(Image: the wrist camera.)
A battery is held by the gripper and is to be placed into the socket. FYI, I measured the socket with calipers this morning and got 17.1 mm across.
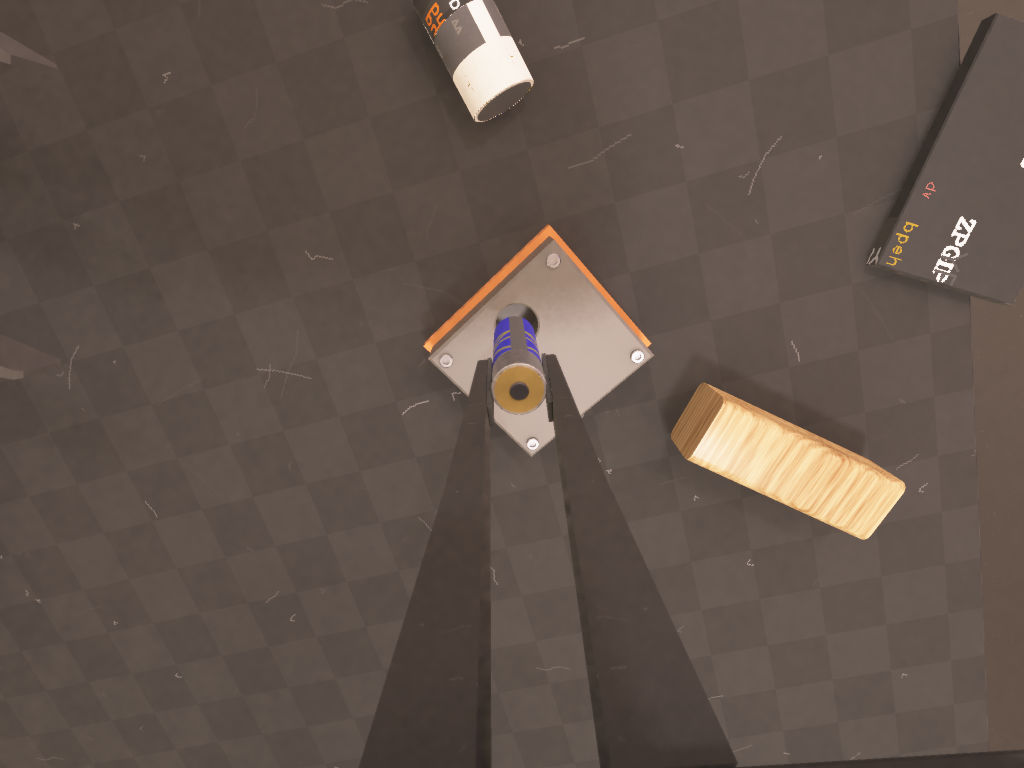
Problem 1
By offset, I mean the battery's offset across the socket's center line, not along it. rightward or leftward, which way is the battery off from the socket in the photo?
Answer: leftward

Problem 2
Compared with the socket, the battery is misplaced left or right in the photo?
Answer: Left

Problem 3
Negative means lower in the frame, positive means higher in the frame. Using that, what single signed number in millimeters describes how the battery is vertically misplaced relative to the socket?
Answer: +2.4 mm

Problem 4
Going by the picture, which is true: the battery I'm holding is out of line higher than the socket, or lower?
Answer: higher
